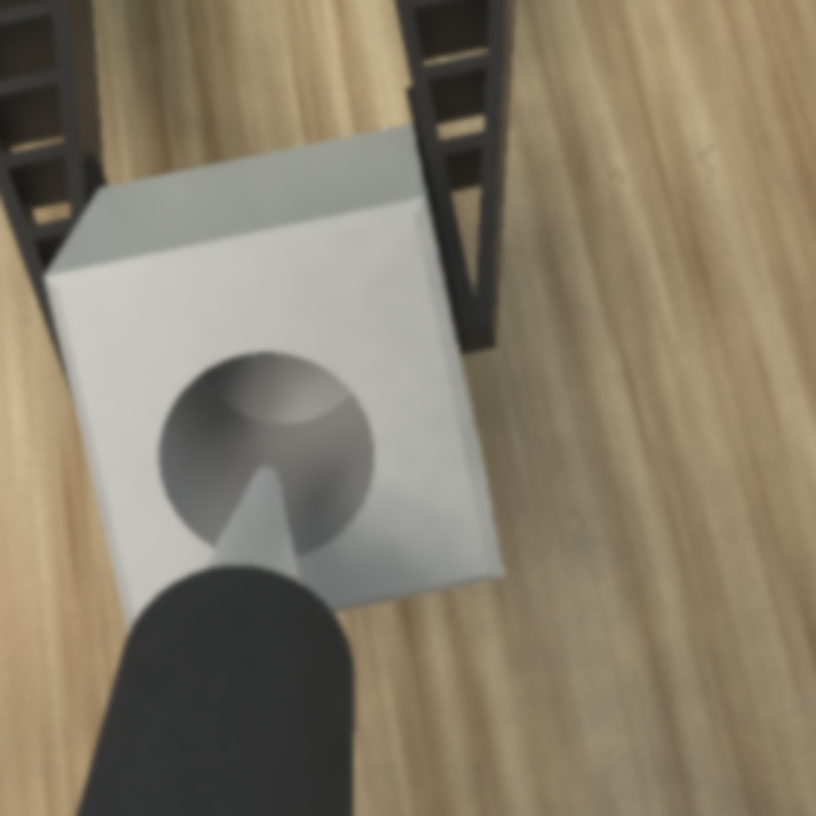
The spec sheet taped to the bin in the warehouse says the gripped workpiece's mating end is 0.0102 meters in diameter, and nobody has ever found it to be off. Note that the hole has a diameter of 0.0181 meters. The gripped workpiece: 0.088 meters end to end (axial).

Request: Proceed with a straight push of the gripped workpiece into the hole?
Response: Yes. It's lined up and straight, so push it straight in.

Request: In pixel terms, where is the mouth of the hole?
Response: (266, 457)

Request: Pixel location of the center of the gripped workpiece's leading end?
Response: (266, 478)

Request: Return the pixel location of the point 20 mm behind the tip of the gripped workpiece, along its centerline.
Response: (250, 586)

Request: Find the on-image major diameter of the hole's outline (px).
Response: 217 px

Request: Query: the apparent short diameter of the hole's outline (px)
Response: 208 px

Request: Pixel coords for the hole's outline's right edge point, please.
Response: (374, 470)

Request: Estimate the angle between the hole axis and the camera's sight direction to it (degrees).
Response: 22°

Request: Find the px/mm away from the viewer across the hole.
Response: 11.6

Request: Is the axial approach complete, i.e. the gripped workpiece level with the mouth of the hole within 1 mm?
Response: yes

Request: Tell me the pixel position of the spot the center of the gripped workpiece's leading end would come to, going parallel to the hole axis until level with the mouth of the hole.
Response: (266, 477)

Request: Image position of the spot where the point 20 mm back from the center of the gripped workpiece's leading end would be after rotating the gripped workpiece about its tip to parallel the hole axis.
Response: (251, 587)
